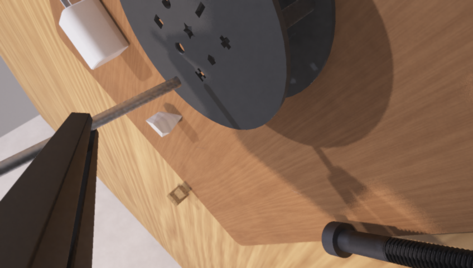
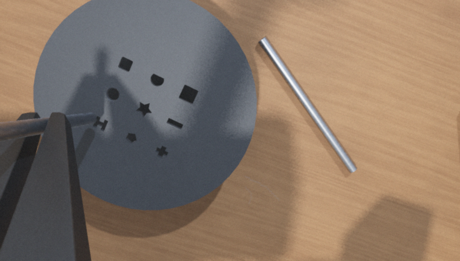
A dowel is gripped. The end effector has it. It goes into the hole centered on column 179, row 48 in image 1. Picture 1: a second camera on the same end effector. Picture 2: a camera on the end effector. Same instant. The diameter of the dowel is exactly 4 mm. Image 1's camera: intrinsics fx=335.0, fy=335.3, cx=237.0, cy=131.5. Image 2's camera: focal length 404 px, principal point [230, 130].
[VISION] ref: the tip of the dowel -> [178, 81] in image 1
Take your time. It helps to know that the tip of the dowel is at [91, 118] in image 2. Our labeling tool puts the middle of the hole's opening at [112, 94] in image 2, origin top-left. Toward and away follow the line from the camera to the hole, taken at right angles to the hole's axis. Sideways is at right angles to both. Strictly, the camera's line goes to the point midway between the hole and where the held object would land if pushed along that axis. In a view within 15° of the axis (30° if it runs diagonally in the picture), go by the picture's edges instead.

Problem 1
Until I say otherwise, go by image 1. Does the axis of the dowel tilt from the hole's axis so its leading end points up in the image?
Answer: No
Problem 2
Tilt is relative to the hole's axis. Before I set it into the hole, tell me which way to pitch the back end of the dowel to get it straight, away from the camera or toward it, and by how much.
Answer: Toward the camera by 5.3°
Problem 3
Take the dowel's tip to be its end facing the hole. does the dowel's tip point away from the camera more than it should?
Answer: no
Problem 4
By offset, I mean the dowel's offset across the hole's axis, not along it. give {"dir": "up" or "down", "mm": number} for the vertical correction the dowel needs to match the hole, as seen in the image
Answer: {"dir": "up", "mm": 9}
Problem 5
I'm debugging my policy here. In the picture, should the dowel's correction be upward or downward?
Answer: Upward
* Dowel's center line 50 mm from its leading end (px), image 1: [35, 151]
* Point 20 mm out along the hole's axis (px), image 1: [134, 76]
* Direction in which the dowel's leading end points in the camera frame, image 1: [0.78, -0.48, 0.41]
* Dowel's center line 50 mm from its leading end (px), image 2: [14, 129]
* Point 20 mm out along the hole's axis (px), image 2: [94, 103]
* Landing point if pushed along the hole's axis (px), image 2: [97, 114]
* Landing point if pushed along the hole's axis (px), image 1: [193, 70]
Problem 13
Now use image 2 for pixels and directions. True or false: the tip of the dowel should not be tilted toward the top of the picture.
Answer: False
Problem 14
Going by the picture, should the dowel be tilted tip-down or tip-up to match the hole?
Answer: tip-up
